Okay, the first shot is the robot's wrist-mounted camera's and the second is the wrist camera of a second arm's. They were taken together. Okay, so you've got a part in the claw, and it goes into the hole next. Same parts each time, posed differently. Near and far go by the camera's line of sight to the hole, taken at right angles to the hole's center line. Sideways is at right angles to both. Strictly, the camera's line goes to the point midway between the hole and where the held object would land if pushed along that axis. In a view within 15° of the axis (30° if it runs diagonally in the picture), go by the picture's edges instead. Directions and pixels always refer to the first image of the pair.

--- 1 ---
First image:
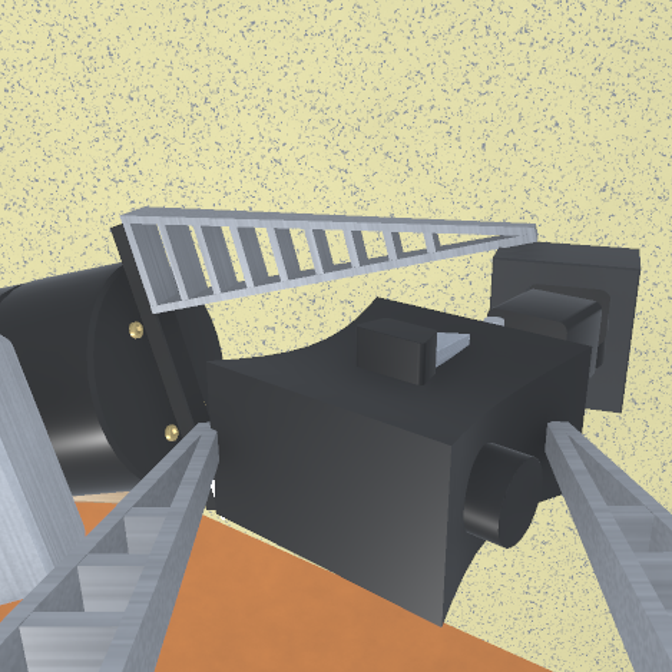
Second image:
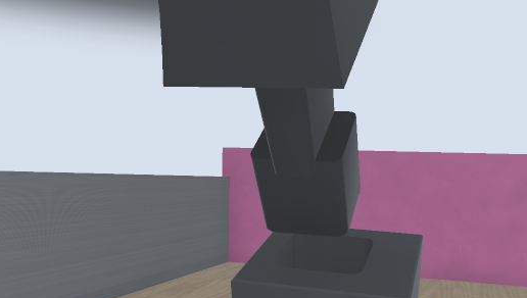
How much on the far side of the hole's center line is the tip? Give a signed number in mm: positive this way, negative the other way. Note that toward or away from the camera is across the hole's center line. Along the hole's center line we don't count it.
-2.3
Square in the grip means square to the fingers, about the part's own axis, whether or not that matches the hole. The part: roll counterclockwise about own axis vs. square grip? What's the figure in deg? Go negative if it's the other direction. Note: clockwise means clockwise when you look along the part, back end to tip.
-1
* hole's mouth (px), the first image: (564, 326)
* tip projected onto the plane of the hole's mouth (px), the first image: (564, 317)
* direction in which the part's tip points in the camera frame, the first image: [0.61, -0.26, 0.75]

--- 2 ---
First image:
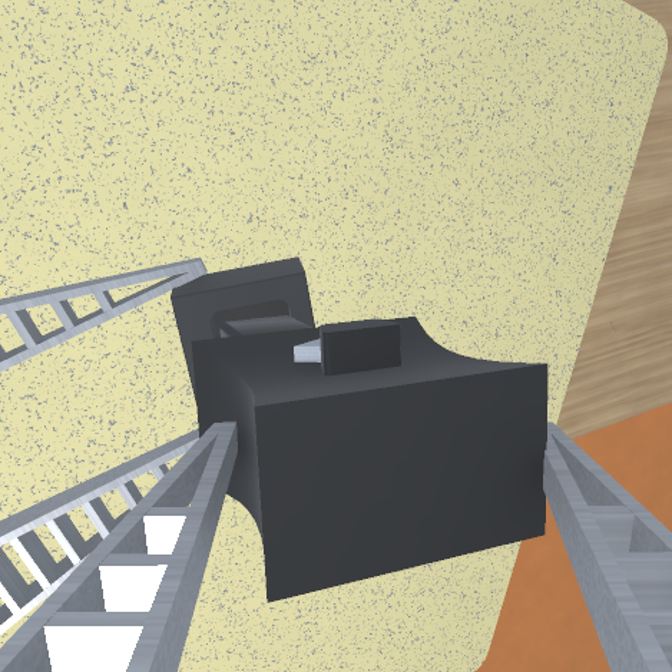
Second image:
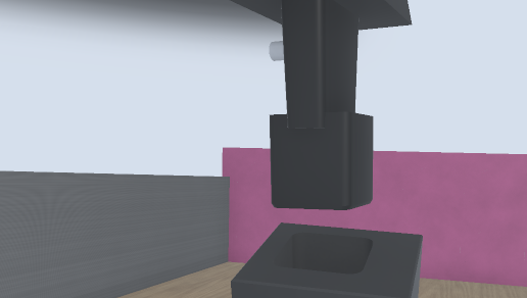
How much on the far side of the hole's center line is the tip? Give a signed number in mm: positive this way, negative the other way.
-0.4
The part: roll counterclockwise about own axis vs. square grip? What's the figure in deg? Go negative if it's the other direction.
2
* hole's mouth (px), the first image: (255, 342)
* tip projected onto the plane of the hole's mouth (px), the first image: (256, 341)
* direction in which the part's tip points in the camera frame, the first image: [-0.38, -0.18, 0.91]

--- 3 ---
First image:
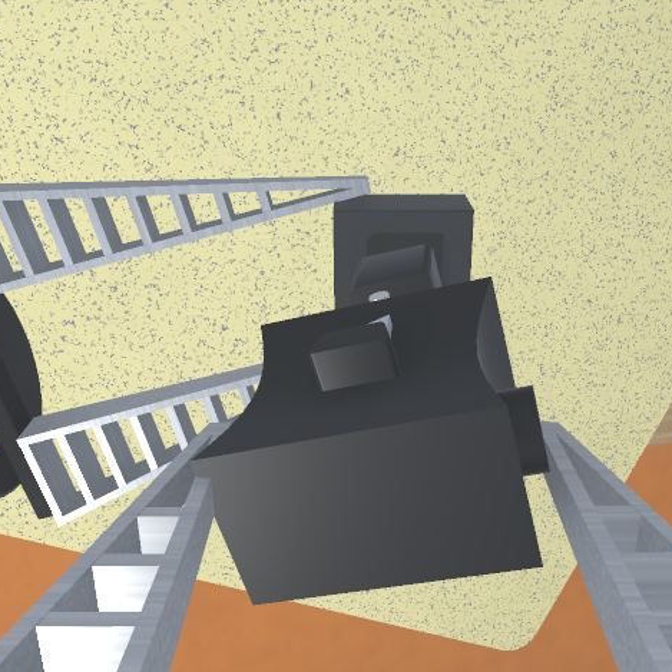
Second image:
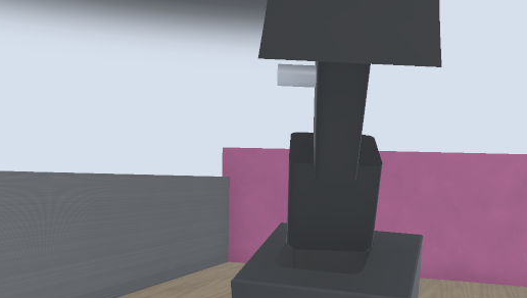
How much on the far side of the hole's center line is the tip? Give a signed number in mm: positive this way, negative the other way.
0.8
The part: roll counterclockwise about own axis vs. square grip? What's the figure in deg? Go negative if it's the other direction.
15
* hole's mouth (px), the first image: (407, 273)
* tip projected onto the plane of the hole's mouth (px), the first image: (402, 277)
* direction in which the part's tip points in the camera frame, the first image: [0.10, -0.44, 0.89]

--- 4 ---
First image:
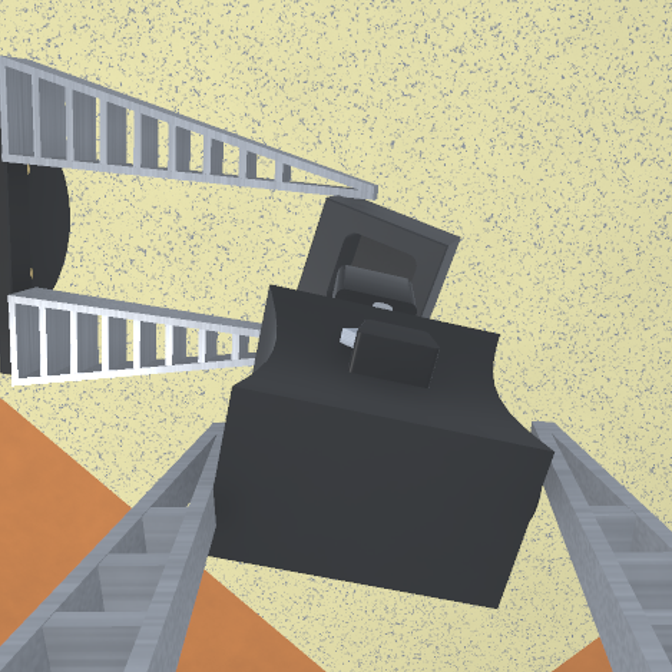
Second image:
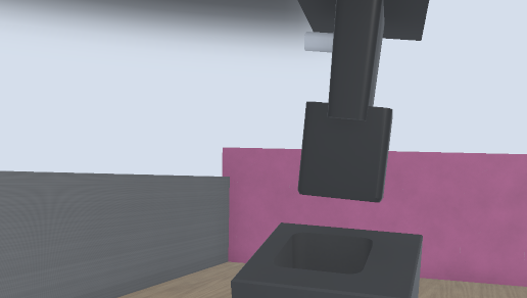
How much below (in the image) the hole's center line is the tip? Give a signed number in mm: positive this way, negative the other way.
4.2
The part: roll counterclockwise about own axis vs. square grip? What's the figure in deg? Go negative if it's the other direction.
-13
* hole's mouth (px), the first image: (370, 280)
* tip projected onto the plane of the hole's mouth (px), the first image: (380, 296)
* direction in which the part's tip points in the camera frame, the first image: [-0.01, -0.36, 0.93]

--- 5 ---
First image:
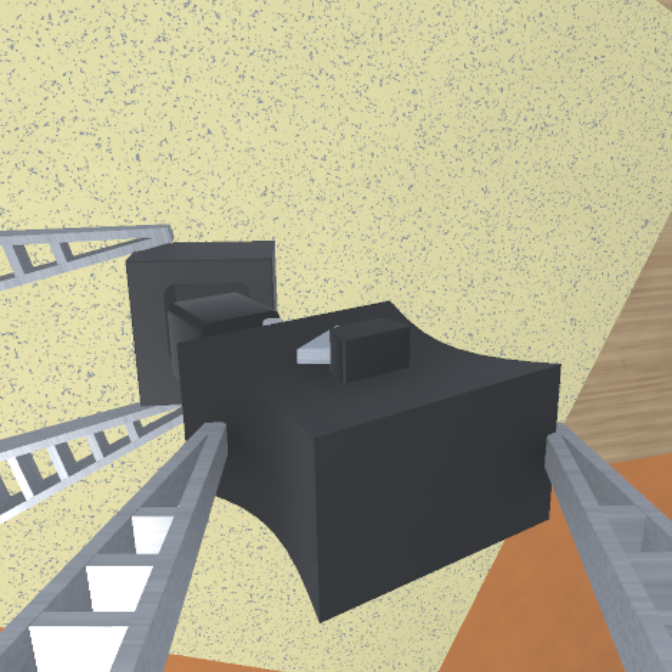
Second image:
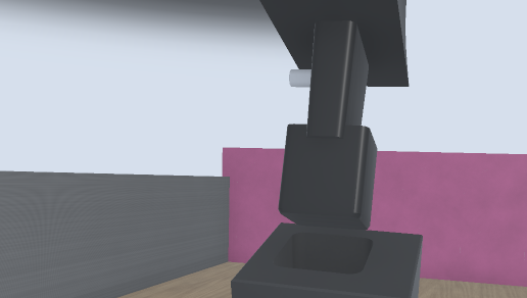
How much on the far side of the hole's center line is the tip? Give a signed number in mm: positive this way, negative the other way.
0.0
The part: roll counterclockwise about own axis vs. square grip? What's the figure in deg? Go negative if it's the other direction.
0
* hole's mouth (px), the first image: (209, 323)
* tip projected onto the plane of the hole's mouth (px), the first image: (209, 324)
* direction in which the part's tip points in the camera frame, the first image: [-0.57, -0.26, 0.78]

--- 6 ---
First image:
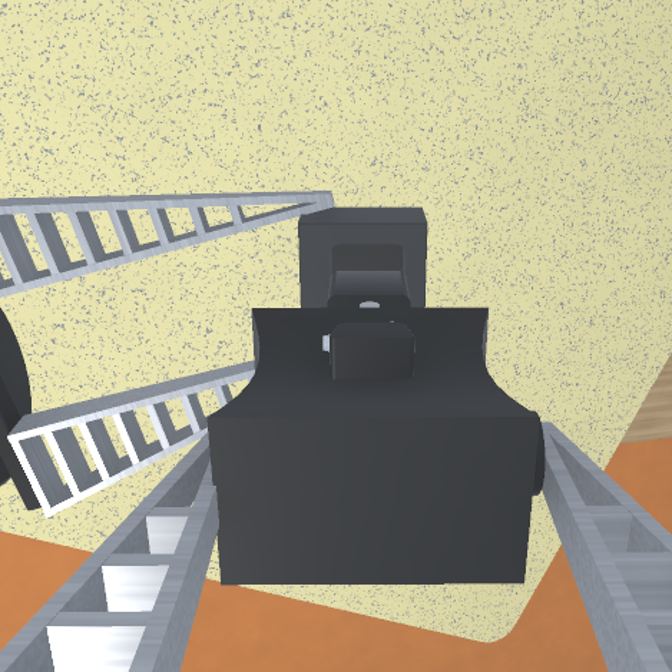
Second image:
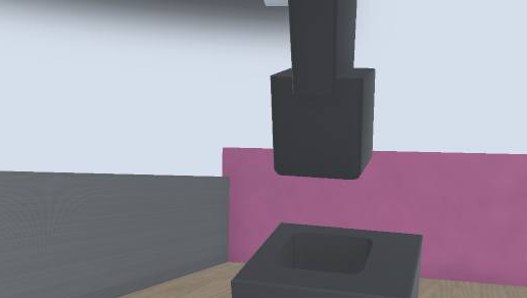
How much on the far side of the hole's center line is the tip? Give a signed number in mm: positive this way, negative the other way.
0.0
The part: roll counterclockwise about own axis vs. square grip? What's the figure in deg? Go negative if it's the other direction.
0
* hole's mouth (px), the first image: (367, 280)
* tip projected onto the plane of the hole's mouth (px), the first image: (367, 280)
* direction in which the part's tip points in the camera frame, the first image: [-0.01, -0.36, 0.93]
